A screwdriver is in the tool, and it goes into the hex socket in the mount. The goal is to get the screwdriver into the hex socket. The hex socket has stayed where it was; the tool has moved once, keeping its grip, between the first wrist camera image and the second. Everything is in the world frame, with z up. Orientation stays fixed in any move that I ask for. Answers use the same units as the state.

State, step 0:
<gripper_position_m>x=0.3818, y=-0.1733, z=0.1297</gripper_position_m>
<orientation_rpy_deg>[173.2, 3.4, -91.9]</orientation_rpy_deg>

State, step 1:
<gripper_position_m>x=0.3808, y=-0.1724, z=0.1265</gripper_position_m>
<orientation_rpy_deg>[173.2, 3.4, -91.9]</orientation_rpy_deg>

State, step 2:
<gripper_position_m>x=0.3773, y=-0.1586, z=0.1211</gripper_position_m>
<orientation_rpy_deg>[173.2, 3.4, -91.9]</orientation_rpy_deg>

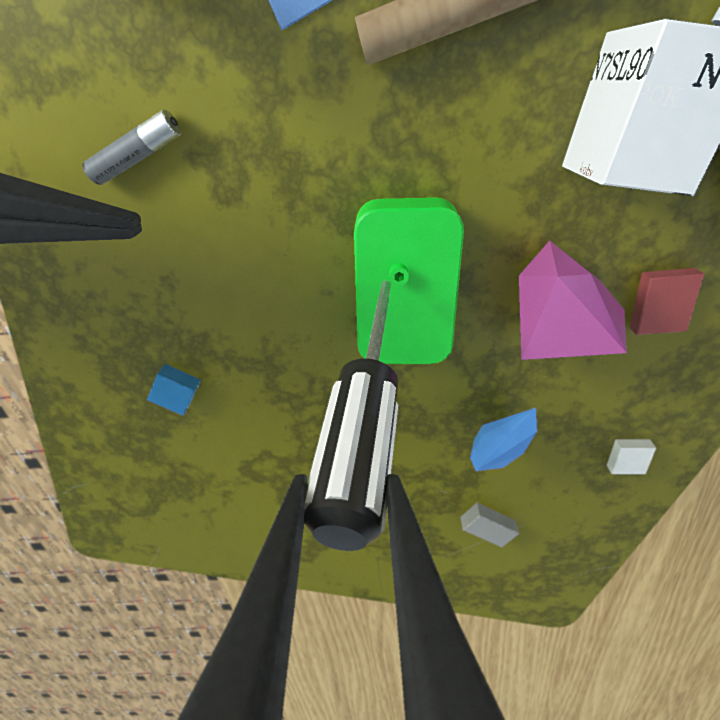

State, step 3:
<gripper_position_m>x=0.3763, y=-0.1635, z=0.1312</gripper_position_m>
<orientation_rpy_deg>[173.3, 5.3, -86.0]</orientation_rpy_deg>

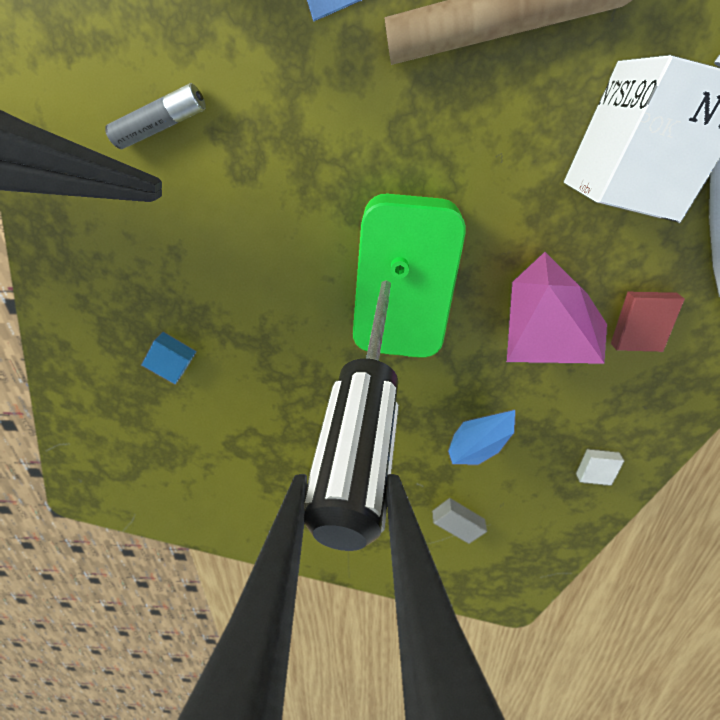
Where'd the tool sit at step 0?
x=0.3818, y=-0.1733, z=0.1297

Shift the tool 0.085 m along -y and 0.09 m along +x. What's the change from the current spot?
x=0.0900, y=-0.0850, z=0.0000
